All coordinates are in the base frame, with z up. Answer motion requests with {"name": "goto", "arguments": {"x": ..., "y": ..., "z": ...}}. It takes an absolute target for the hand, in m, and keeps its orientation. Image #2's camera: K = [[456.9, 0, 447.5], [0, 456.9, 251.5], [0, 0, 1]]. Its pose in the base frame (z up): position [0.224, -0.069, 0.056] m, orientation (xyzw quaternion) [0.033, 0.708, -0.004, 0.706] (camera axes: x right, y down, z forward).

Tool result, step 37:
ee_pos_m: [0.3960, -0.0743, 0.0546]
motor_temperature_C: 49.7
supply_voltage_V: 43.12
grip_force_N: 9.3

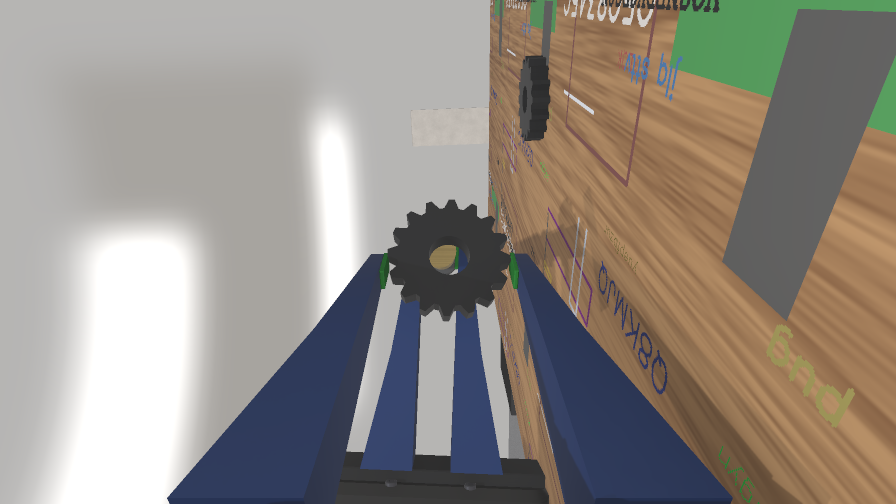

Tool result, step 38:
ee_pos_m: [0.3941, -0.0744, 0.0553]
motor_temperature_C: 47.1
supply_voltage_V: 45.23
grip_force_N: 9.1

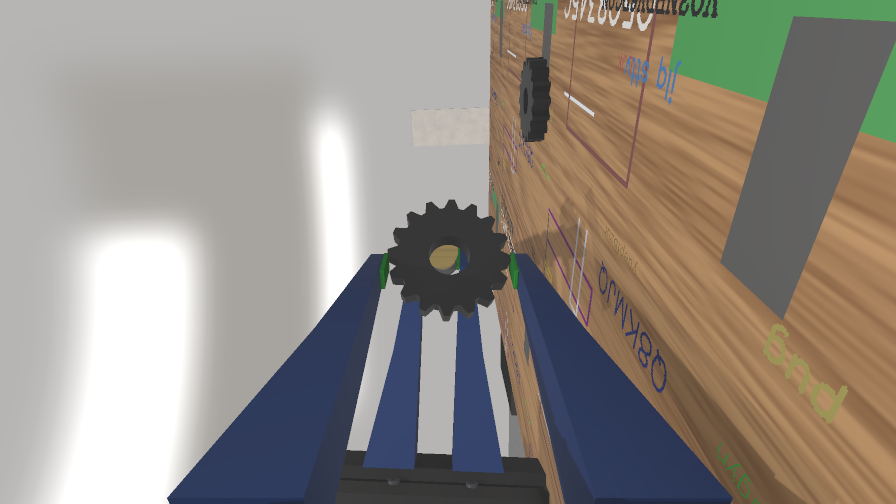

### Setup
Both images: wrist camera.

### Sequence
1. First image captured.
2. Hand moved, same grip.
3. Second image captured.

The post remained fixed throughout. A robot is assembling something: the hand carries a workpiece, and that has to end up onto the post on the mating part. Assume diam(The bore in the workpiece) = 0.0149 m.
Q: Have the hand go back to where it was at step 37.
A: {"name": "goto", "arguments": {"x": 0.3960, "y": -0.0743, "z": 0.0546}}

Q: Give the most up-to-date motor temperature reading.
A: 47.1 C
